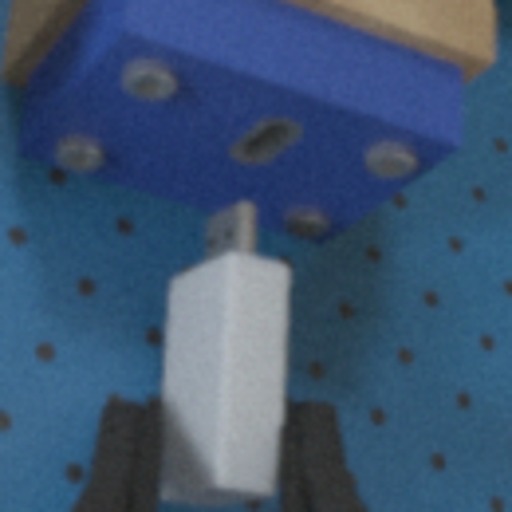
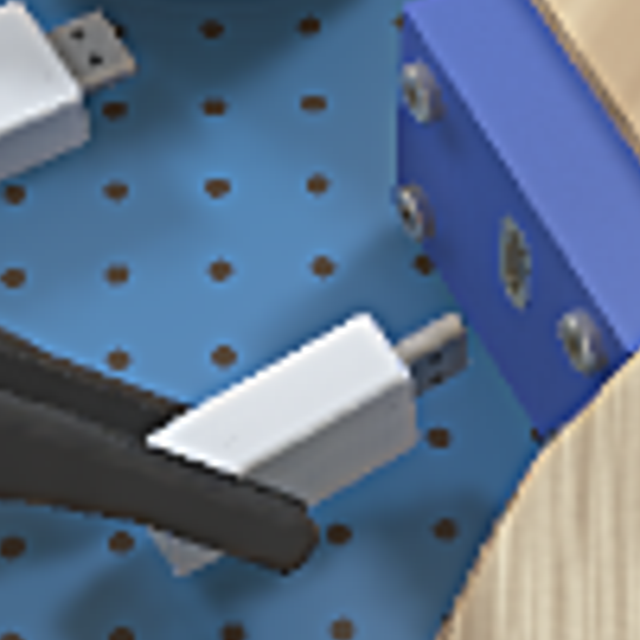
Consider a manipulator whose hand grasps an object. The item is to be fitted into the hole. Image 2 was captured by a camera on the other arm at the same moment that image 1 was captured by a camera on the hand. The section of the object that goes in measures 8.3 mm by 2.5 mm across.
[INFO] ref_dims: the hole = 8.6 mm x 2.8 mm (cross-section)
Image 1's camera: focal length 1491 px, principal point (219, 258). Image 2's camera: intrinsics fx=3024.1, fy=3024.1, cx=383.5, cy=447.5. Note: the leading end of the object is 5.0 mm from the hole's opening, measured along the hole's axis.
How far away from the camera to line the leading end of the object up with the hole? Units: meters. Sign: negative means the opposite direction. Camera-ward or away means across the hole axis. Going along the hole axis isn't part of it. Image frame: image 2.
-0.0066
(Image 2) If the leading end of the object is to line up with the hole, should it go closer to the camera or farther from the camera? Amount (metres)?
Closer, 0.0066 m
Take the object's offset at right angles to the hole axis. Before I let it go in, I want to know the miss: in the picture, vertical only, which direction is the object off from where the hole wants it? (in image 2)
Down
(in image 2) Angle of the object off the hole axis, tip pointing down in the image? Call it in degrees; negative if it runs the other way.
-7
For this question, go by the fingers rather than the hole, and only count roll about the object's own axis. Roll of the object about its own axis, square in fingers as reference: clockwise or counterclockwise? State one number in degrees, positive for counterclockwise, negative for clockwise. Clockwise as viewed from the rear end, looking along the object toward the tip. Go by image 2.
-30
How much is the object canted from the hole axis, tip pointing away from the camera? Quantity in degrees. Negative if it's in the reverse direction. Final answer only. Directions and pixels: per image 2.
-4
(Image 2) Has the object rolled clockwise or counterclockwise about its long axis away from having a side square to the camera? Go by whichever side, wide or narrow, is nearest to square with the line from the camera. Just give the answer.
Counterclockwise
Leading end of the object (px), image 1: (232, 212)
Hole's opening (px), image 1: (265, 141)
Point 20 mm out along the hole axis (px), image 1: (255, 310)
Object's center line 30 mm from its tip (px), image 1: (217, 481)
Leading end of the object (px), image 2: (461, 339)
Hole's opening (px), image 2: (514, 262)
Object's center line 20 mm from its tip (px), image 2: (266, 452)
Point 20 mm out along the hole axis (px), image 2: (305, 348)
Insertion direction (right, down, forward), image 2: [0.89, -0.38, 0.25]
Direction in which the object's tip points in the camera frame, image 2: [0.85, -0.49, 0.18]
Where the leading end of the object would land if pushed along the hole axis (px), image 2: (512, 318)
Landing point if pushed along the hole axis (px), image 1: (234, 172)
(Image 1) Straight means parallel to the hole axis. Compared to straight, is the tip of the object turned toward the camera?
Yes
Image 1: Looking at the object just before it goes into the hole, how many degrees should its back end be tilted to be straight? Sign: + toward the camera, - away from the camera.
+8°
